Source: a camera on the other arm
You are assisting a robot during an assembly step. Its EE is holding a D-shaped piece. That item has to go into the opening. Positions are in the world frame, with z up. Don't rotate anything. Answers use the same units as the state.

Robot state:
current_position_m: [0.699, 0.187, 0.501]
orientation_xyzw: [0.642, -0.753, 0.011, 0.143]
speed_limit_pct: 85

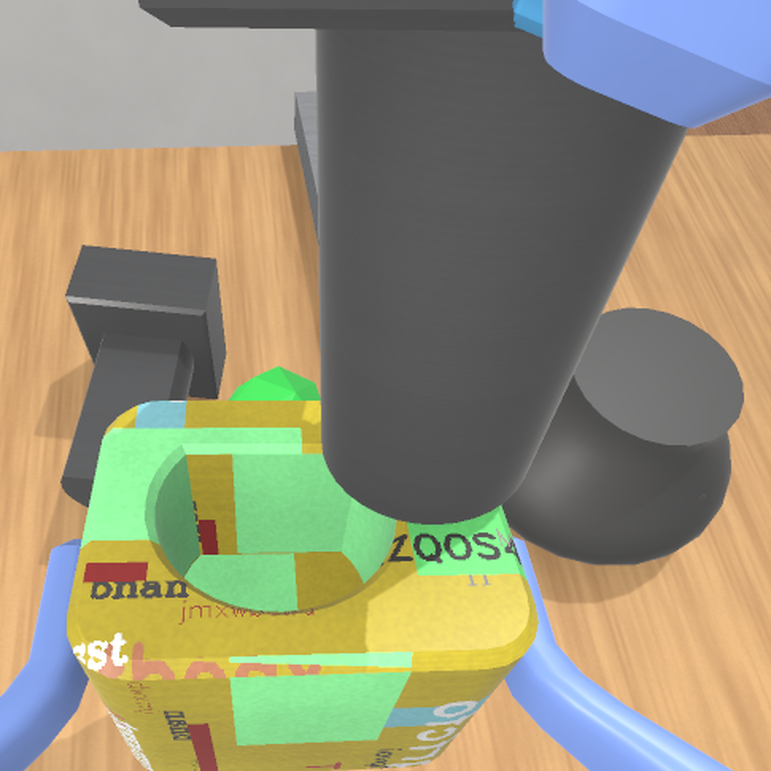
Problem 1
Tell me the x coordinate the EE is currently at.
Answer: 0.699

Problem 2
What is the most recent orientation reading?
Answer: [0.642, -0.753, 0.011, 0.143]
